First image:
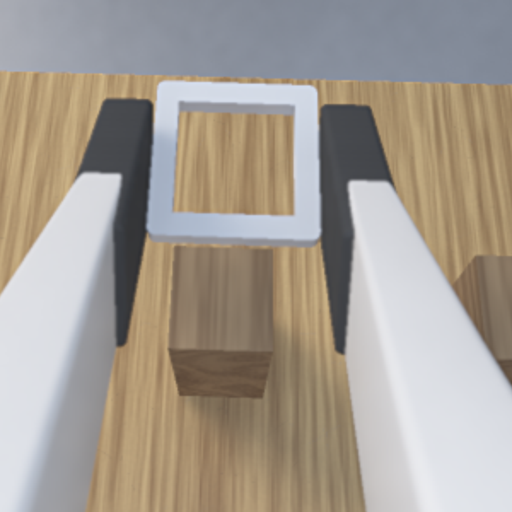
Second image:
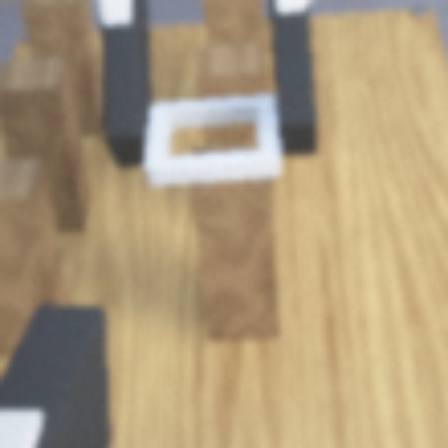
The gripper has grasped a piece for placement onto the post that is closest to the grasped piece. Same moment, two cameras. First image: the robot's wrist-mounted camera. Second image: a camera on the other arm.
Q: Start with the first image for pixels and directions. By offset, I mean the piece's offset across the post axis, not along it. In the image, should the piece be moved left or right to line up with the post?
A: Left

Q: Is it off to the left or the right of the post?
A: right

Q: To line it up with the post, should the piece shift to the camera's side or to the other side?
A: the camera's side
